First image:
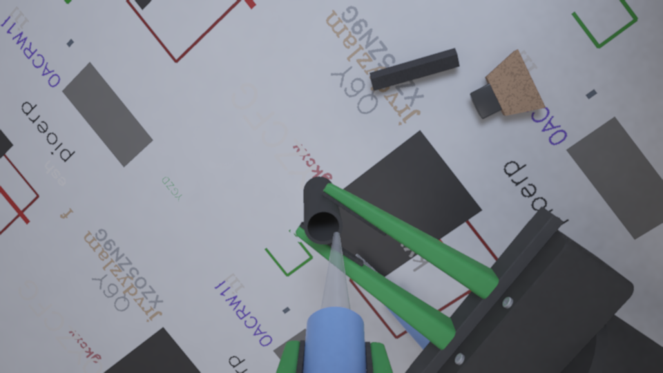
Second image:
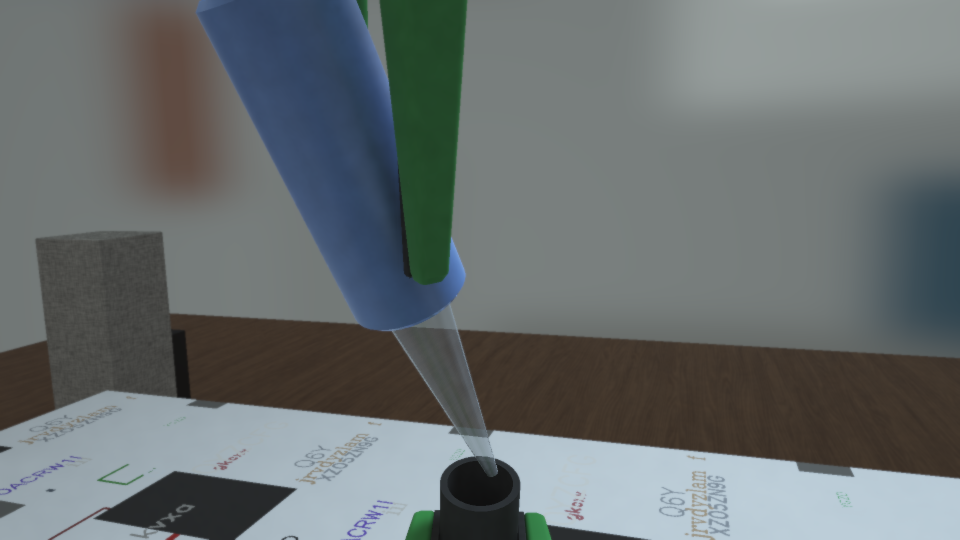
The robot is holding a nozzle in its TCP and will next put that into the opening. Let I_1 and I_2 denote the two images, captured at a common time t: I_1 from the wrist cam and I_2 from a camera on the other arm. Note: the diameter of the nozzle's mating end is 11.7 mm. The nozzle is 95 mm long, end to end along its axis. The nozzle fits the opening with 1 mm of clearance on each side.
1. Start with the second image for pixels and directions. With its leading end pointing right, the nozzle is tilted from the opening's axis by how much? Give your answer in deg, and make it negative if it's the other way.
19
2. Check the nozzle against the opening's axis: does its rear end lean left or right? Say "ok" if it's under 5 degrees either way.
left
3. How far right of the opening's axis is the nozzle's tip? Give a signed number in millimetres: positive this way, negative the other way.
2.4
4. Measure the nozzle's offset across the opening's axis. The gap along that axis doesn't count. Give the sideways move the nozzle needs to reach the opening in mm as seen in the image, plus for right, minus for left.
-2.4 mm
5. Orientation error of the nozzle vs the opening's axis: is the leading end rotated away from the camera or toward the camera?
away
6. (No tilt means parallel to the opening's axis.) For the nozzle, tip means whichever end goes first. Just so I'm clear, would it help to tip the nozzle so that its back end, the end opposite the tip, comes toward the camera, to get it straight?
No
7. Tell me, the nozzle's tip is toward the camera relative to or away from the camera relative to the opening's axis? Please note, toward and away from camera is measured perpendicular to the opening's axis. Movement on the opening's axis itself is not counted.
toward
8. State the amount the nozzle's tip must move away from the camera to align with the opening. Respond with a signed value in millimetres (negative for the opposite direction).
4.7
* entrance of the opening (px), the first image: [323, 226]
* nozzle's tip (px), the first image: [336, 234]
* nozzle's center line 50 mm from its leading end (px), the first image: [335, 339]
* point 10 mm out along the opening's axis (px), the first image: [324, 236]
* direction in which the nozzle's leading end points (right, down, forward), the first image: [0.02, -0.61, 0.79]
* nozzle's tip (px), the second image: [492, 472]
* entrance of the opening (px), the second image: [480, 482]
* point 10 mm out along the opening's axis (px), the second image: [481, 443]
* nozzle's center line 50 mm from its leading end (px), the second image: [397, 265]
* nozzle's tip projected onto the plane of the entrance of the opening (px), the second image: [491, 498]
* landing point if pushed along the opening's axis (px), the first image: [335, 227]
